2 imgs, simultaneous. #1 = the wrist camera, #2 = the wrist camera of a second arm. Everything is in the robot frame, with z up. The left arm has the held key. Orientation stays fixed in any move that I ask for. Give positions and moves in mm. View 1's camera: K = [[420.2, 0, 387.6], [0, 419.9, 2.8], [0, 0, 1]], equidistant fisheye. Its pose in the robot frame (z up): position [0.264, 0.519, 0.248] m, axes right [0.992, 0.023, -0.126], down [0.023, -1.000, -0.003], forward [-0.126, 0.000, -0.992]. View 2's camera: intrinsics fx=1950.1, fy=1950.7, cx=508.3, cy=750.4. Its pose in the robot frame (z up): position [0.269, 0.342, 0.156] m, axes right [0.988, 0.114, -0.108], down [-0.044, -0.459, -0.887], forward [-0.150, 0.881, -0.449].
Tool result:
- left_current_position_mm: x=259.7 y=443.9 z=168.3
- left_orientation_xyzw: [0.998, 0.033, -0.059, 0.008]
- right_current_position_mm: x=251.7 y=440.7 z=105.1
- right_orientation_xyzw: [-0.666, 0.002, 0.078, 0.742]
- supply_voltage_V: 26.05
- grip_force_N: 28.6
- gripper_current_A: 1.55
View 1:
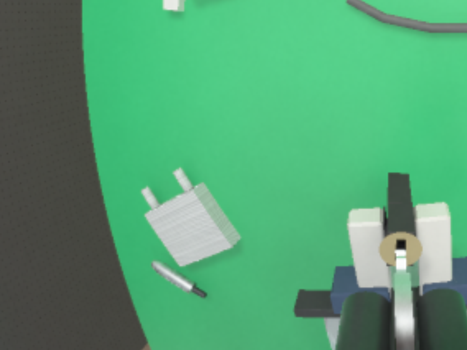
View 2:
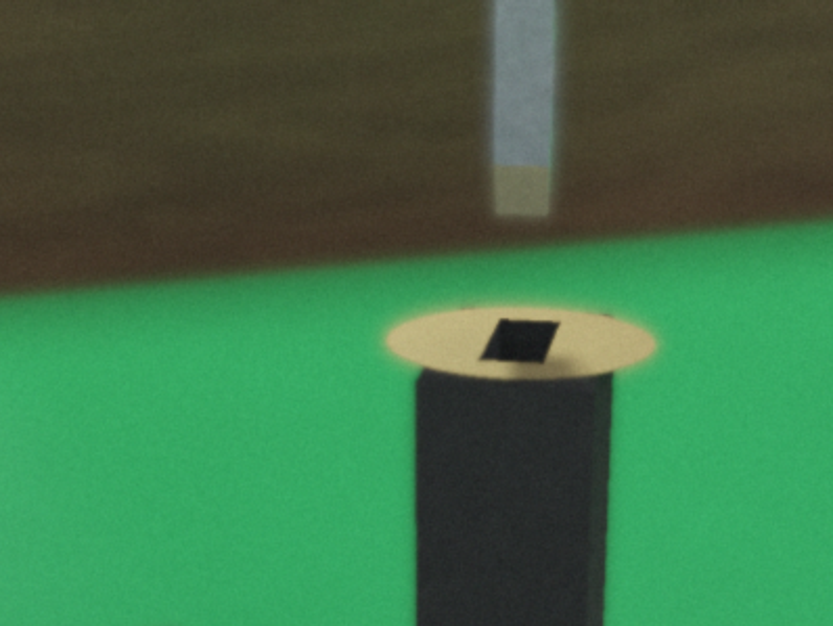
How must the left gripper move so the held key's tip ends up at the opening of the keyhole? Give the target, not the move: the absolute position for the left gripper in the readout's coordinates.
x=259.2 y=441.4 z=162.3
